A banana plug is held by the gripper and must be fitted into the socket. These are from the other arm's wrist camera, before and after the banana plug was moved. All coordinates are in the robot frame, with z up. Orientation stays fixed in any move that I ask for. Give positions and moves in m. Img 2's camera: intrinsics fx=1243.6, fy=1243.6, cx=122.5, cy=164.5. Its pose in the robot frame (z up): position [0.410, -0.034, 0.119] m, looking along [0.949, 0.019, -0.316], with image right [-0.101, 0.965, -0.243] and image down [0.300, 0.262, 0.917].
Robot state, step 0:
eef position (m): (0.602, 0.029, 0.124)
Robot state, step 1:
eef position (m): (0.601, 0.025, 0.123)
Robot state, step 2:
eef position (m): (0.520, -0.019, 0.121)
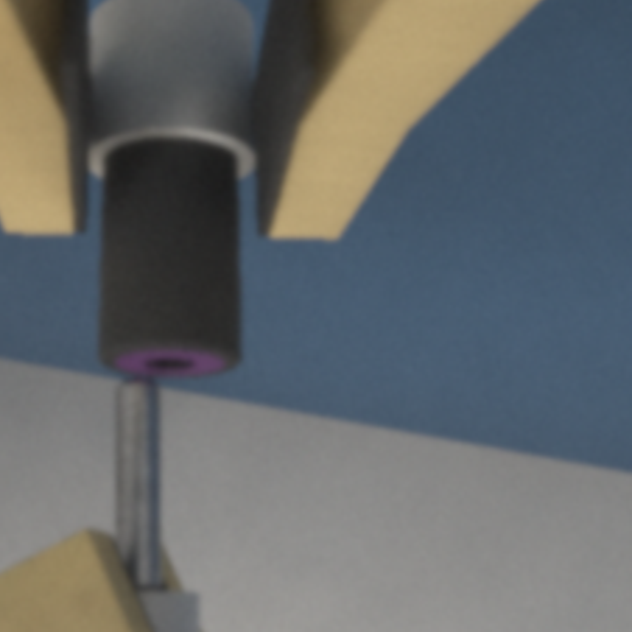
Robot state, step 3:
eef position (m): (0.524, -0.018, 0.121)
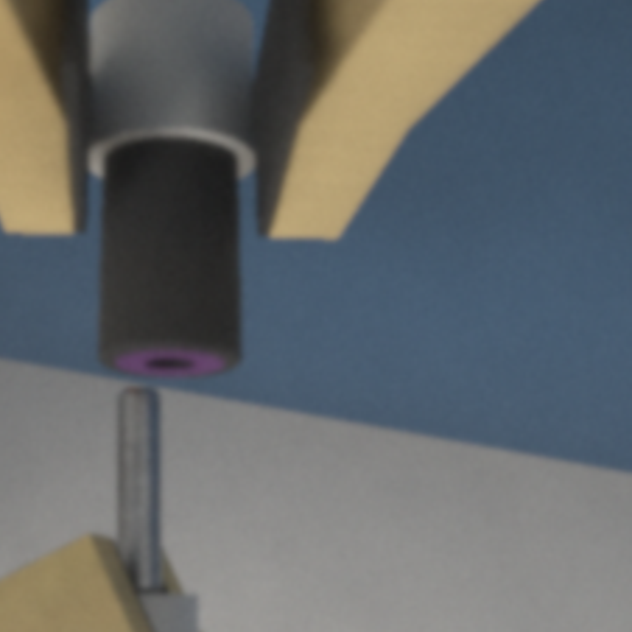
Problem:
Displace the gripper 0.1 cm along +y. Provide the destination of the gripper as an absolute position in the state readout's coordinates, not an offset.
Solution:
(0.524, -0.017, 0.121)
